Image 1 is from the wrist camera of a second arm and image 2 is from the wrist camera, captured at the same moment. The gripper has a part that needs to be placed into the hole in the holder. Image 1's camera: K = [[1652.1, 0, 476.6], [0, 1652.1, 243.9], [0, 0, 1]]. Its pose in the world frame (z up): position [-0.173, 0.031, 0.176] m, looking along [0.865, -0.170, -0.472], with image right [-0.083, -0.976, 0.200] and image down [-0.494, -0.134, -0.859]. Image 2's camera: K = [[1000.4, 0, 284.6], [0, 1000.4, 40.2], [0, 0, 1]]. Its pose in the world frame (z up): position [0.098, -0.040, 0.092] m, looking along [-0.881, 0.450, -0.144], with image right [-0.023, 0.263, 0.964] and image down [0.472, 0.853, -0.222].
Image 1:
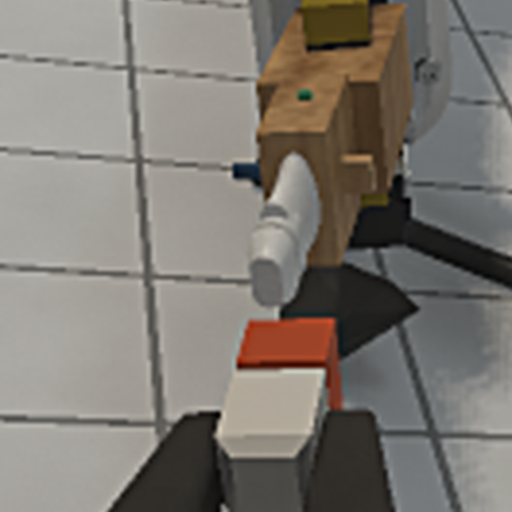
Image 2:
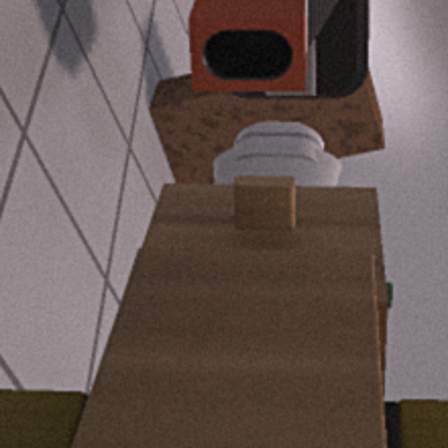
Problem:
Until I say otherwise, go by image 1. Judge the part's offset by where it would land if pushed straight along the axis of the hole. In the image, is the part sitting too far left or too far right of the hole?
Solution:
Left
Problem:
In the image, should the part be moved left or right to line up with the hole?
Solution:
Right
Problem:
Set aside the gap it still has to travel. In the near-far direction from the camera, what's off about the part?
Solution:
It's too near the camera.
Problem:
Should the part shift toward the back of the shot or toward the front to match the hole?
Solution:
Toward the back
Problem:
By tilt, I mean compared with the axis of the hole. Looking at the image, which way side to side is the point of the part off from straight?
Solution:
Left
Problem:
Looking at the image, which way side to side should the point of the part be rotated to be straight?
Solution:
Right
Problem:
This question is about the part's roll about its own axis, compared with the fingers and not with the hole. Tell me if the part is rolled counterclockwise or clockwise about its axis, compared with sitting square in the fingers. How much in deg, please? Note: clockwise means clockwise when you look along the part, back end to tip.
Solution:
0°
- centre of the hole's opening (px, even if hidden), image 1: (297, 372)
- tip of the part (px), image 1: (266, 282)
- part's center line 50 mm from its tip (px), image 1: (333, 111)
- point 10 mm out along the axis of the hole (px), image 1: (307, 326)
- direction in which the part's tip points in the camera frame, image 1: [-0.09, 0.49, -0.87]
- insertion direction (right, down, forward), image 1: [-0.03, 0.49, -0.87]
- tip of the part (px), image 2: (280, 137)
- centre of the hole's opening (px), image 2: (247, 55)
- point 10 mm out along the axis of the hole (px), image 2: (241, 88)
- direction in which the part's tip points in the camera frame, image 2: [0.04, -0.31, 0.95]
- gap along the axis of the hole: 12.8 mm
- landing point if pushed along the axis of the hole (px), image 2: (284, 91)
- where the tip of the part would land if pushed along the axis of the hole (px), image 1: (250, 339)
